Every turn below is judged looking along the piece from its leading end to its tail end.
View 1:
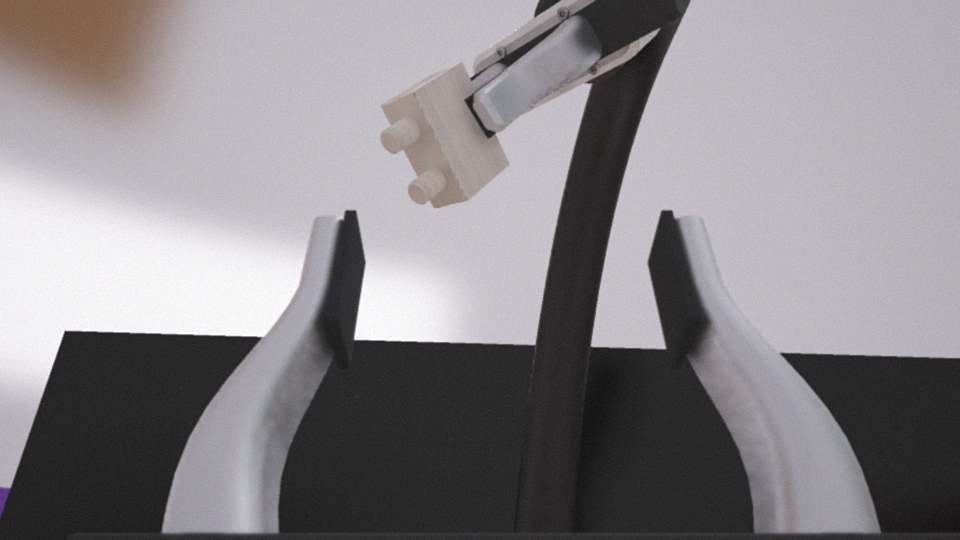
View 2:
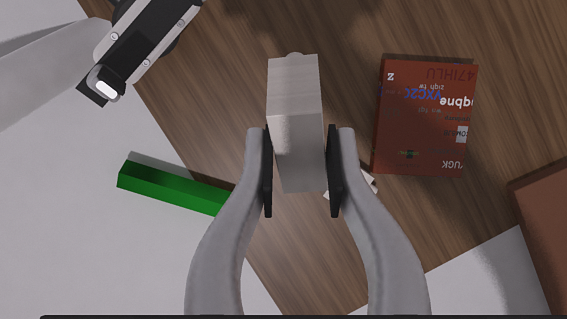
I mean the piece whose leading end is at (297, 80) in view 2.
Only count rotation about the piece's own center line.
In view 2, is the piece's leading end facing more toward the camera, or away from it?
away
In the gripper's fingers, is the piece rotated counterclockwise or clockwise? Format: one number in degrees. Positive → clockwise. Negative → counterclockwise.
7
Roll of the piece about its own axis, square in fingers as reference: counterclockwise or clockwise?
clockwise
